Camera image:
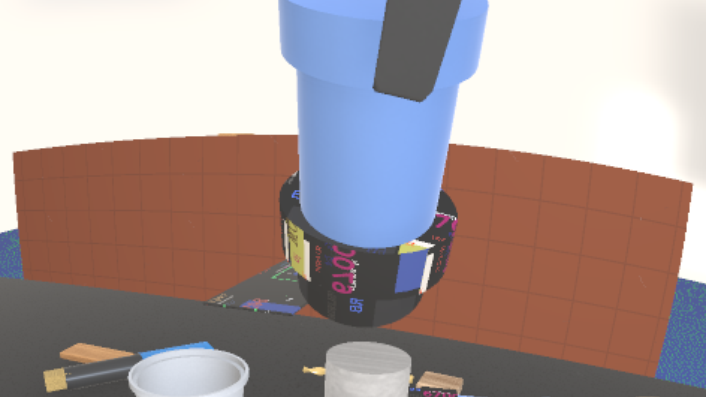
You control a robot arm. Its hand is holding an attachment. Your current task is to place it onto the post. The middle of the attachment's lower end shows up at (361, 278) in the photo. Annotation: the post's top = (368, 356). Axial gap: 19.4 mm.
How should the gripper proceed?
Tilt the attachment's back end 33 deg away from the camera, pivoting on its leading end. Move the attachment 2.9 mm right and 0.9 mm away from the camera. Then push it straight on.
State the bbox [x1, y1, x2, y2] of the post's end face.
[326, 341, 411, 374]
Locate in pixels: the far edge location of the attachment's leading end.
(365, 236)
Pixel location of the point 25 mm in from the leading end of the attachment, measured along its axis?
(369, 191)
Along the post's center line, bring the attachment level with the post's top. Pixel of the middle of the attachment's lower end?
(356, 357)
